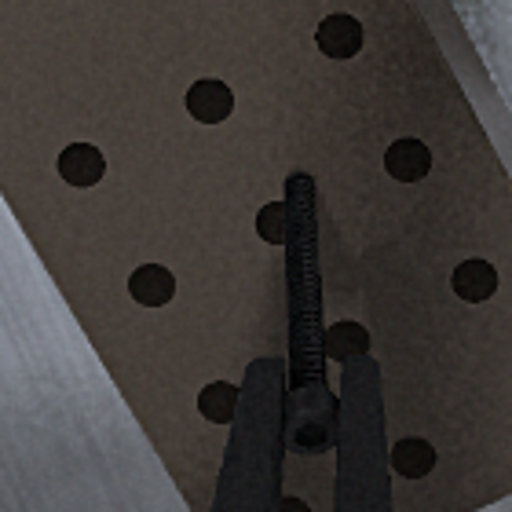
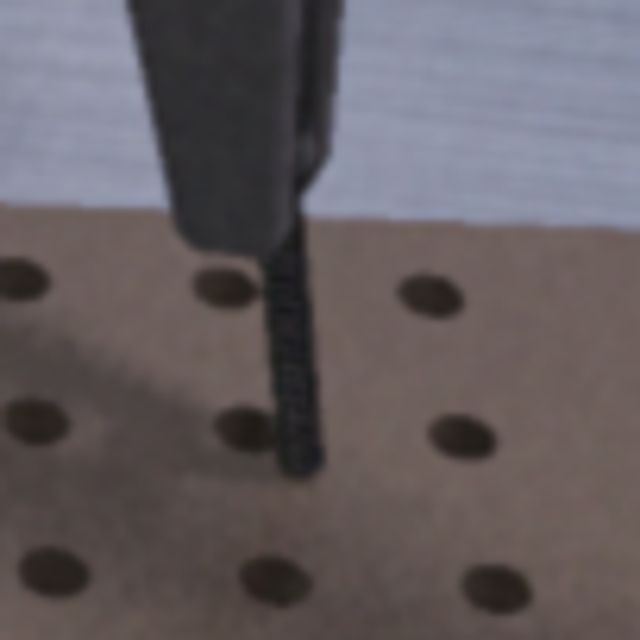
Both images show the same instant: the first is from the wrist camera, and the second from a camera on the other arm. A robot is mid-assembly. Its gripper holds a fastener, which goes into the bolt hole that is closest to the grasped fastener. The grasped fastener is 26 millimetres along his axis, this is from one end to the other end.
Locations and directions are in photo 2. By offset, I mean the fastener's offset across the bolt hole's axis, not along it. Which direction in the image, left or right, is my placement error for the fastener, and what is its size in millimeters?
Right, 4 mm

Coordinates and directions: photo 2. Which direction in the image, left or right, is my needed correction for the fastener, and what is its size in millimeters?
Left, 4 mm

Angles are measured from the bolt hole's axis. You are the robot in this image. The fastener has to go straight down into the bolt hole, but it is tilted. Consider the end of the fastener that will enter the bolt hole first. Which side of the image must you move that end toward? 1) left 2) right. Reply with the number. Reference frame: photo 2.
1

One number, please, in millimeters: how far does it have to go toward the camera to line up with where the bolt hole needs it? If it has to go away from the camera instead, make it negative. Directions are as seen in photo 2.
-3 mm
